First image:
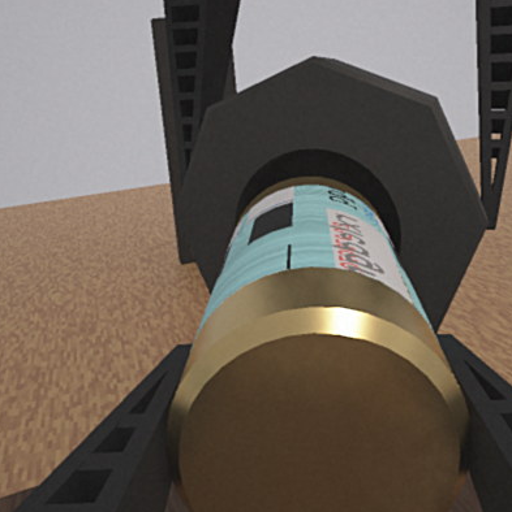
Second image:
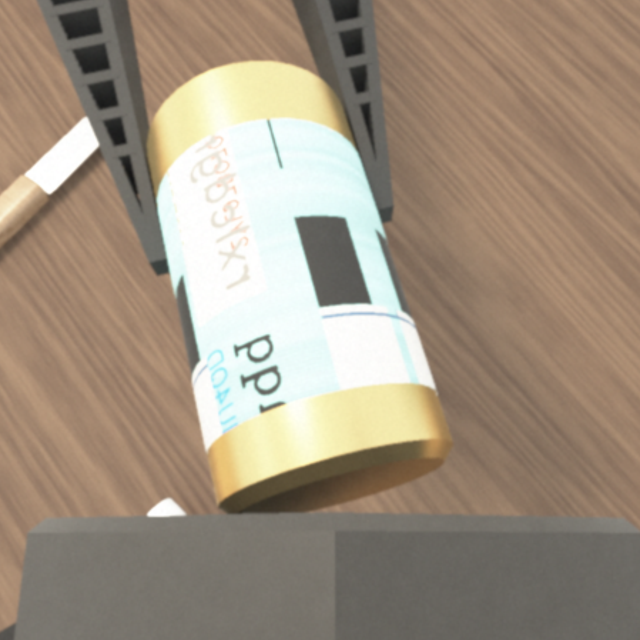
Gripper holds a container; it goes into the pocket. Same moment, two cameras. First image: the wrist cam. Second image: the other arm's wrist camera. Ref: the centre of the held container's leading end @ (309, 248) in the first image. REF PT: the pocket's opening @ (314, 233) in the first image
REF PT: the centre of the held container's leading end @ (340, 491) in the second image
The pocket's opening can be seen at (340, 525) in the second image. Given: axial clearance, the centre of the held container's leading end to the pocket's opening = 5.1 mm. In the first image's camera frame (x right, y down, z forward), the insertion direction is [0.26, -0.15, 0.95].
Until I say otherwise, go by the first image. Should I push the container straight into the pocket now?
No. Swing the container's rear end 15 degrees left and 3 degrees toward the top of the picture, pivoting on its leading end. Shift the container 0.0023 m toward the top of the picture. Then slide it straight in.
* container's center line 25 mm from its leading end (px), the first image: (311, 296)
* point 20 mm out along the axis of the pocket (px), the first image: (292, 260)
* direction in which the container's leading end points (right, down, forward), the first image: [0.00, -0.20, 0.98]
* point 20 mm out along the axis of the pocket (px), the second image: (340, 391)
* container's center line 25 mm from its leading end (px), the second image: (301, 342)
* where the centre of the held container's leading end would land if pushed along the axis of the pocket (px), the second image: (340, 526)
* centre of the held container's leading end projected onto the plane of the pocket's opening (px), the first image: (314, 242)
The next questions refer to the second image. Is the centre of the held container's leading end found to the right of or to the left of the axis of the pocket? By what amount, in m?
0.0001 m right
